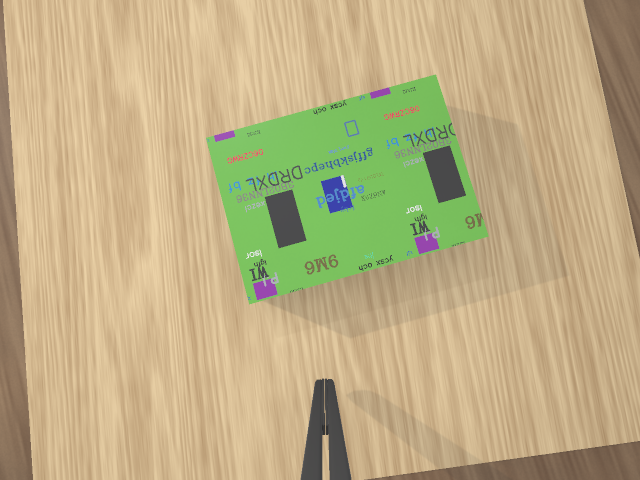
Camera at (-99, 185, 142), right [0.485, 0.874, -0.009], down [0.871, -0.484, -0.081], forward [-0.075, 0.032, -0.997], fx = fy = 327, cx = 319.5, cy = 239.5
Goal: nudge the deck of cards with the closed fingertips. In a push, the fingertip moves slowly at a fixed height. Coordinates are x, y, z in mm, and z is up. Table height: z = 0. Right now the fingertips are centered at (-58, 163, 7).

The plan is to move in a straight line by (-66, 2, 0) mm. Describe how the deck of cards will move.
It slides, and turns clockwise by about 20° (seen from above).
